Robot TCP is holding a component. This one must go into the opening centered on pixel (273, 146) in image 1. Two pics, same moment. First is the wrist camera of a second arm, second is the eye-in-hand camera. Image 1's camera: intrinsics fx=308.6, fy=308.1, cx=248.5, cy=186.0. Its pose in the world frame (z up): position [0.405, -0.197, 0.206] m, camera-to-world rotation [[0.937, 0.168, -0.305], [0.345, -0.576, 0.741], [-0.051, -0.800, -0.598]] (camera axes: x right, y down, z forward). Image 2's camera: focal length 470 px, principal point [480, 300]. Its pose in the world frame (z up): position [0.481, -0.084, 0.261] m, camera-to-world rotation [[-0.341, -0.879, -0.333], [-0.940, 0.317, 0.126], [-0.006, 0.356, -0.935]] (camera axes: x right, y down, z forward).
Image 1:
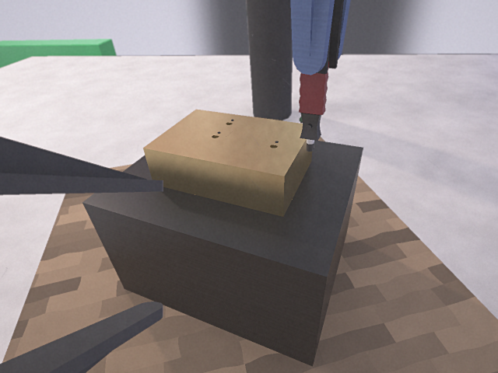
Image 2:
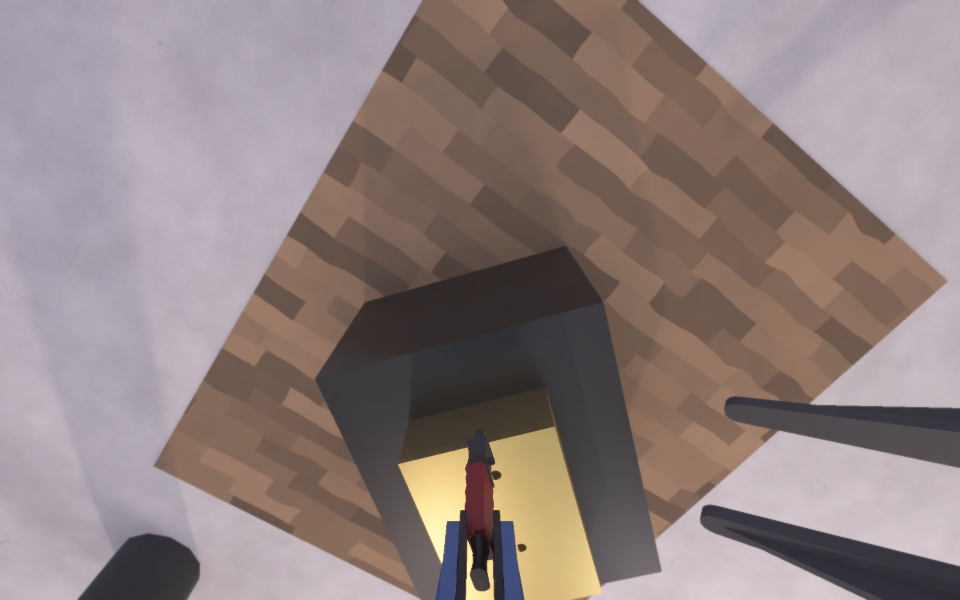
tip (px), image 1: [309, 149]
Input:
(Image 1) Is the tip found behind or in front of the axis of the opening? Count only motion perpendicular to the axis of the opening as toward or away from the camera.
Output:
in front
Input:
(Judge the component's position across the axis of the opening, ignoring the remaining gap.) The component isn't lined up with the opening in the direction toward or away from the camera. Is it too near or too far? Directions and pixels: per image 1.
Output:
Too near
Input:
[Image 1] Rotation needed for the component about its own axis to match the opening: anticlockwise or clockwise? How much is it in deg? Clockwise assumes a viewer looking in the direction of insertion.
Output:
1.3° anticlockwise
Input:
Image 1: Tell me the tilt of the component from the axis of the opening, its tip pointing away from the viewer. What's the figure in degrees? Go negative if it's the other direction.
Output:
-0.2
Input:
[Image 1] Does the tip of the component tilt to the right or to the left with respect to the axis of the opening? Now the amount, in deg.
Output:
0.9° right
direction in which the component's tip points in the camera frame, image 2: [0.00, -0.37, 0.93]
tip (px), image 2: [480, 433]
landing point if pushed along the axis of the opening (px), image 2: [480, 430]
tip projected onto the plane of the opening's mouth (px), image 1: [309, 152]
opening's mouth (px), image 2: [495, 475]
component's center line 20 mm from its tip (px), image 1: [311, 116]
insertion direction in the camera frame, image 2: [0.01, -0.36, 0.93]
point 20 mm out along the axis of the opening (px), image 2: [497, 516]
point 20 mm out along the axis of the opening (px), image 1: [273, 113]
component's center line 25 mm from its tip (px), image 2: [480, 483]
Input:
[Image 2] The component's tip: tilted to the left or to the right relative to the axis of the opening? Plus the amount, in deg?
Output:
0.3° left
